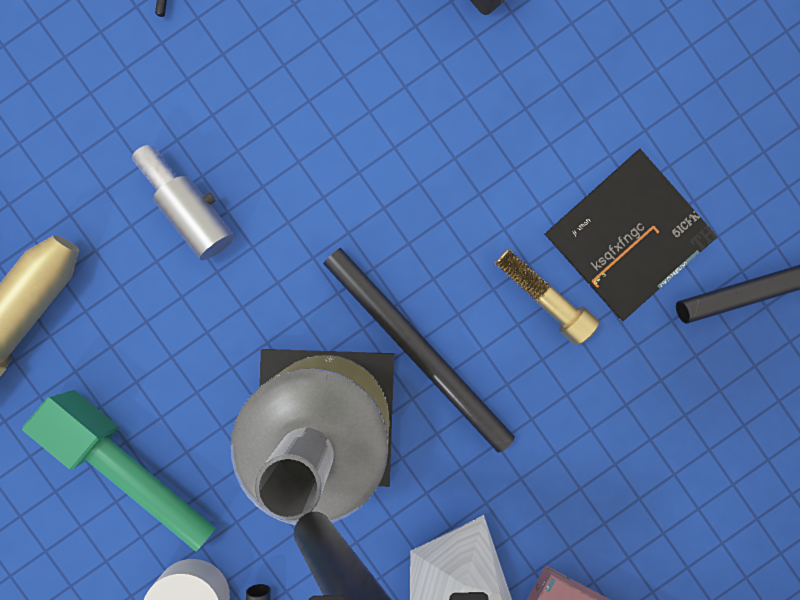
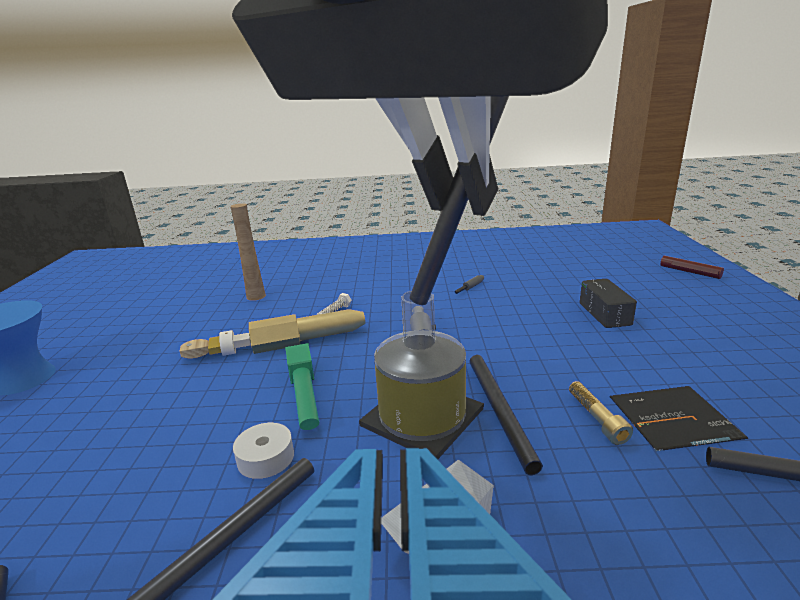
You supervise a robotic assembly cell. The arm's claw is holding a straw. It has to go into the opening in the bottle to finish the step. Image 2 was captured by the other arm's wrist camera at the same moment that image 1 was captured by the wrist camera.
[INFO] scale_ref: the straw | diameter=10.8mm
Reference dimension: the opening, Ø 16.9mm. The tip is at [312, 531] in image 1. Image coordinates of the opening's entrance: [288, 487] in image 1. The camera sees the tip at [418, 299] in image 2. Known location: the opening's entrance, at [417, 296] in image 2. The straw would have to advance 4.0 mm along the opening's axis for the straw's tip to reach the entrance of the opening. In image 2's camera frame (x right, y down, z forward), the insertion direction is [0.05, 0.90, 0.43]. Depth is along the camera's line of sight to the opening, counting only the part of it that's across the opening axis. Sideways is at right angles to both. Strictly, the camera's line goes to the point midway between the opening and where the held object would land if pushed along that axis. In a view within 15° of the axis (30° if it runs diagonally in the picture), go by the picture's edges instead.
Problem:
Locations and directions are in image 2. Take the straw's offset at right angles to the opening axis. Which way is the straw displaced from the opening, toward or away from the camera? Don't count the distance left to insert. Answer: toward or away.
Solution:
toward
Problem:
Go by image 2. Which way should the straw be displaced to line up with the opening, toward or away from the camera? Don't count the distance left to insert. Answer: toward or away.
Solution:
away
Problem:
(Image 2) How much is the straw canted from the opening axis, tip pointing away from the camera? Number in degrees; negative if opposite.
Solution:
6
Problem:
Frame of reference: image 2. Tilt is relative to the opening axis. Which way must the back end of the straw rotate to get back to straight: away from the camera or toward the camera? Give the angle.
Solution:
Away from the camera, 6°
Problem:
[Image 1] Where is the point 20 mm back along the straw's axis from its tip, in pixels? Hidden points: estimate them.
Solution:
[329, 556]
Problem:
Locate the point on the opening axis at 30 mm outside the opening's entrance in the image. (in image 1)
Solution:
[262, 534]
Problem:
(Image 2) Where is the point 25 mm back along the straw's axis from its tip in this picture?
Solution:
[432, 261]
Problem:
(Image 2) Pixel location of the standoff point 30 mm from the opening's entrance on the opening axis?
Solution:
[415, 248]
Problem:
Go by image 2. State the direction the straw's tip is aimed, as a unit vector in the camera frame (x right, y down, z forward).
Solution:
[-0.29, 0.81, 0.51]
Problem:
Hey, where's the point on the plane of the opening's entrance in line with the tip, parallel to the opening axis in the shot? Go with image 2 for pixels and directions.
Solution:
[418, 306]
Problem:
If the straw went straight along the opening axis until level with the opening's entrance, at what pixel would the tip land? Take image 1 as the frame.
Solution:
[314, 524]
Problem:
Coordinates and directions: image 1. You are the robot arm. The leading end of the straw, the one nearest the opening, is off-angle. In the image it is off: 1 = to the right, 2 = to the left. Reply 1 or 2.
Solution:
2
